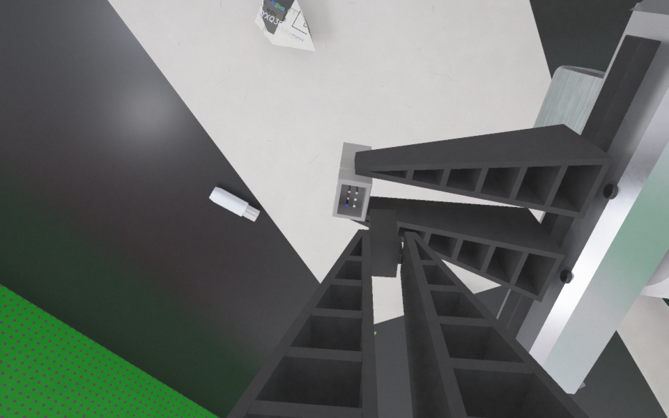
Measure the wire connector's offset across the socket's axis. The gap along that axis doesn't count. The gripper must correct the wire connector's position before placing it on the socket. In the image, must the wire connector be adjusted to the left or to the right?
To the left
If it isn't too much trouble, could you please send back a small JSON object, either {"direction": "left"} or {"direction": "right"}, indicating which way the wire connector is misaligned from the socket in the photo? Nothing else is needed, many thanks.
{"direction": "right"}
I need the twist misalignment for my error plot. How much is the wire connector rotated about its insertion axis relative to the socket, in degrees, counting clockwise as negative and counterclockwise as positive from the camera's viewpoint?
7°
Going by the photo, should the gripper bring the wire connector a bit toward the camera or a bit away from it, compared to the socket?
A bit toward the camera, 1.6 mm.
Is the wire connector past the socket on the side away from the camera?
Yes
